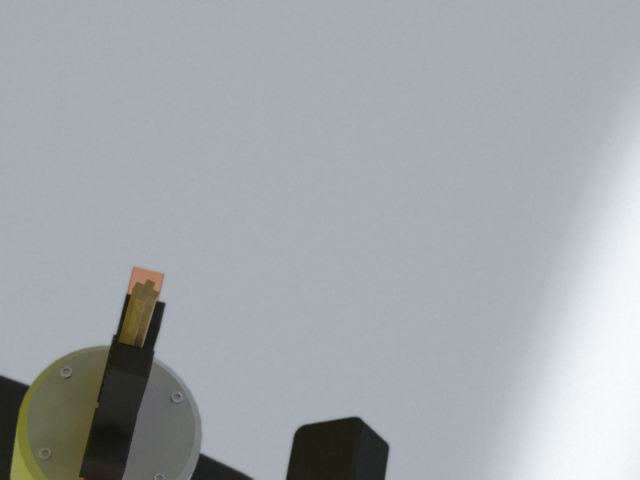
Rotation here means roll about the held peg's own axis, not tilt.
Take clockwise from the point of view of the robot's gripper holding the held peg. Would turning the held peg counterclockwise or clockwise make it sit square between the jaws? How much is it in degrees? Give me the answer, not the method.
Clockwise, 15°

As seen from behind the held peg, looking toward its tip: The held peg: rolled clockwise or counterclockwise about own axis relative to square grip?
Counterclockwise

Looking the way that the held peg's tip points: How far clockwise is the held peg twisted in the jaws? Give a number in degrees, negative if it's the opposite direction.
-15
